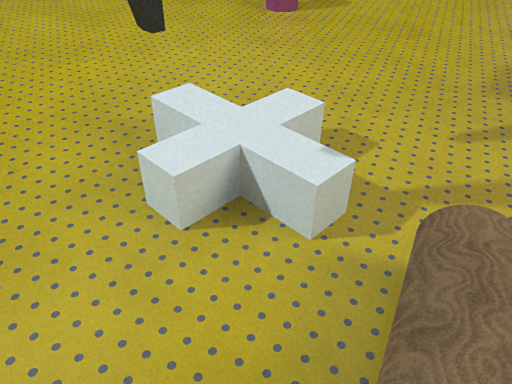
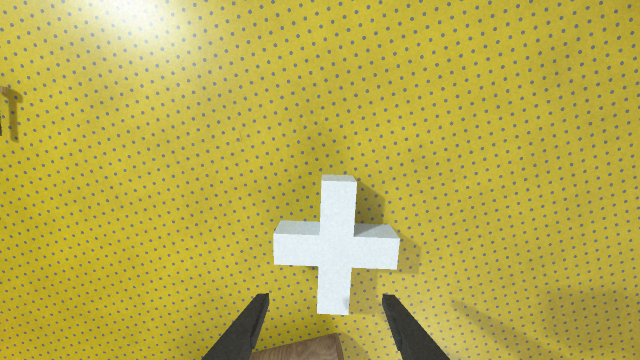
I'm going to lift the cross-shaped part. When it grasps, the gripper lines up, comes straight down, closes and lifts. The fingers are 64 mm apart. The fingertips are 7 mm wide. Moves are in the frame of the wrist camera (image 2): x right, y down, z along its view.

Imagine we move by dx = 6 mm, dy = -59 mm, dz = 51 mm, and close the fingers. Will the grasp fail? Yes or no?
No
